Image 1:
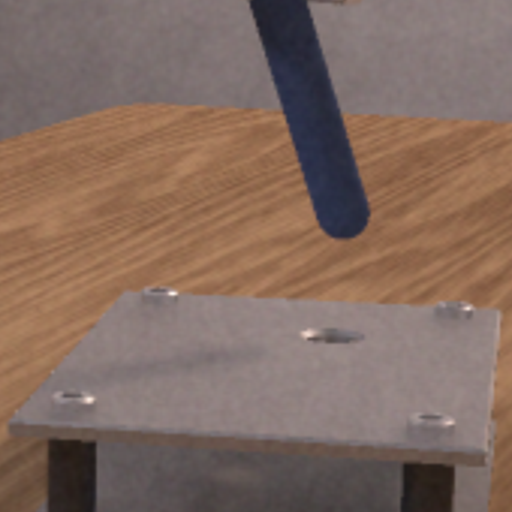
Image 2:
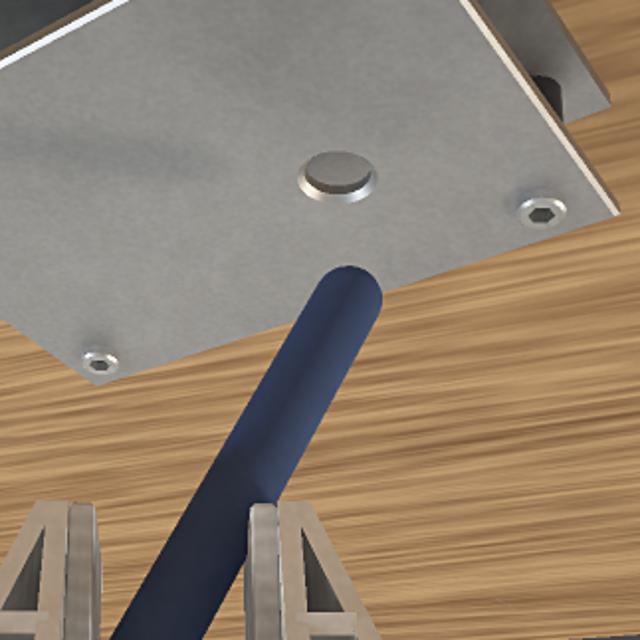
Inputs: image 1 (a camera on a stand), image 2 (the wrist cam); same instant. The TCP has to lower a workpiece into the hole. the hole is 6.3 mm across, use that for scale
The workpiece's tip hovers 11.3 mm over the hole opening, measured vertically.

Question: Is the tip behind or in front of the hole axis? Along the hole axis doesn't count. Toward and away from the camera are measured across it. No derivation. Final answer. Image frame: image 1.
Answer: behind

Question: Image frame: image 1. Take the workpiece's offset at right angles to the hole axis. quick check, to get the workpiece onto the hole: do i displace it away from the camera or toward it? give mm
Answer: toward the camera, 2 mm

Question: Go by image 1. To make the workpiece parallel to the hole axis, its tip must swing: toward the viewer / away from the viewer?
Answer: toward

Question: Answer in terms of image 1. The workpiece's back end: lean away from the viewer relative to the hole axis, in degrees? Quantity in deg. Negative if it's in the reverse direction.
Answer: -14

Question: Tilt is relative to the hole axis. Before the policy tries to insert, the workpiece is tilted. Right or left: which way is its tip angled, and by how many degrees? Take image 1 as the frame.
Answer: Right, 17 degrees

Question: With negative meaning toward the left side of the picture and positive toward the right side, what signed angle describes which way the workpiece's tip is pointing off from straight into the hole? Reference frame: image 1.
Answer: +17°

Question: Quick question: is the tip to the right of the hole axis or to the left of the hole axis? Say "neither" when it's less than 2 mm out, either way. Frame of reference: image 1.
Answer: neither

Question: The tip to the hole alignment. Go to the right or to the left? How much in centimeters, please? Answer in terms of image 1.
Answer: 0.2 cm left
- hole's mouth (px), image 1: x=332, y=335
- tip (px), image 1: x=350, y=236
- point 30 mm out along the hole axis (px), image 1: x=342, y=75
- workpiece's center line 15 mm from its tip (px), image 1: x=313, y=118
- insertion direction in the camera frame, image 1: [0.01, 0.98, 0.22]
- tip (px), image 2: x=361, y=277
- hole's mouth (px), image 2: x=337, y=178
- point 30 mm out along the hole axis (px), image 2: x=323, y=459
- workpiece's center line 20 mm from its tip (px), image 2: x=267, y=443
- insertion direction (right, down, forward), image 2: [0.10, -0.86, 0.50]
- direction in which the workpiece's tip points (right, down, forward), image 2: [0.45, -0.73, 0.51]
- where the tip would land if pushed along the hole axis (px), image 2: x=364, y=179
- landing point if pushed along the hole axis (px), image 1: x=346, y=332

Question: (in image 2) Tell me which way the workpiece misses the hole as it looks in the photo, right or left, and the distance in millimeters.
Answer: Right, 3 millimeters

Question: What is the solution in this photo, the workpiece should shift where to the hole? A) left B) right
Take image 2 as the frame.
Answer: A
